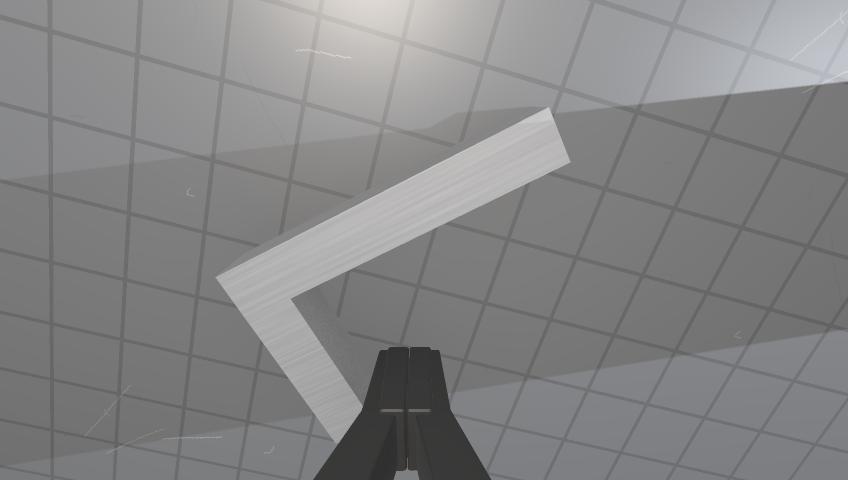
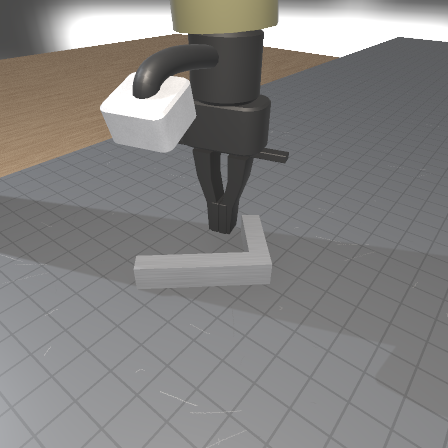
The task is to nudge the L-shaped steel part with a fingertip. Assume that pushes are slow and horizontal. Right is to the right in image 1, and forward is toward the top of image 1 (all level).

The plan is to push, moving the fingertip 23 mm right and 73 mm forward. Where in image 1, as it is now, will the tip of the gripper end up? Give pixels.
[487, 158]

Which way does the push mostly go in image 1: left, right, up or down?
up

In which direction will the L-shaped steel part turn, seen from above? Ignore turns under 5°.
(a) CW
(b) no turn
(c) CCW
c

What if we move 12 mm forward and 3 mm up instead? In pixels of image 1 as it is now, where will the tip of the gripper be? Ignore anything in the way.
[409, 347]

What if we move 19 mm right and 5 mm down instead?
[463, 364]
